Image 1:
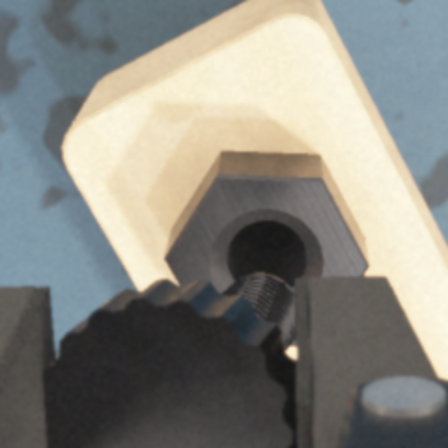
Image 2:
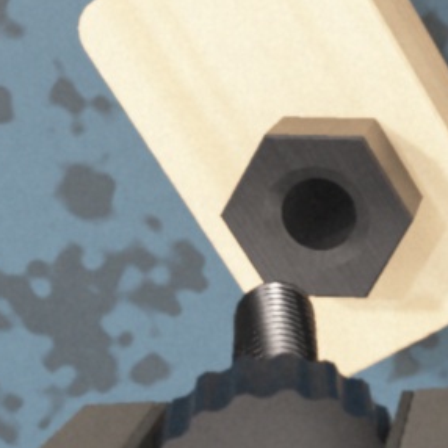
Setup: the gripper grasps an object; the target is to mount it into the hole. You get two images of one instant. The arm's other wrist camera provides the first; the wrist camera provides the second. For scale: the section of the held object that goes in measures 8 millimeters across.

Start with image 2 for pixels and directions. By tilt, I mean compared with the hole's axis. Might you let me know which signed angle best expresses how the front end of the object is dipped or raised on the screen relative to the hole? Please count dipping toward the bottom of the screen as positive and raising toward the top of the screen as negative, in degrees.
-5°
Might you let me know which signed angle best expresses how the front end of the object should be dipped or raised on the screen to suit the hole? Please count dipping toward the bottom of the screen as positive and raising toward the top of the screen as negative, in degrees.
+5°
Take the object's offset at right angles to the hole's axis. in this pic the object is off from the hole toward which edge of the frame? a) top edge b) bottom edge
b
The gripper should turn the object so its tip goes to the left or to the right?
So the tip goes to the right.
